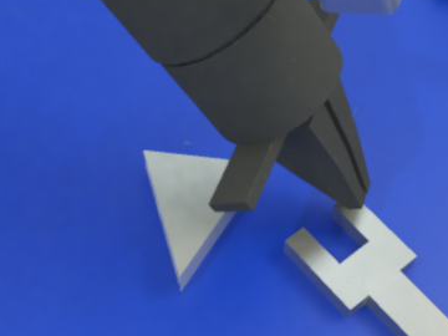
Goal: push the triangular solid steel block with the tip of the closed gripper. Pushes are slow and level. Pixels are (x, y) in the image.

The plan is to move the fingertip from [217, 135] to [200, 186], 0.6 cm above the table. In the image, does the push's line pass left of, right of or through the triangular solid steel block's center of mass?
Through it

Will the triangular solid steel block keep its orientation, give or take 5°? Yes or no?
Yes
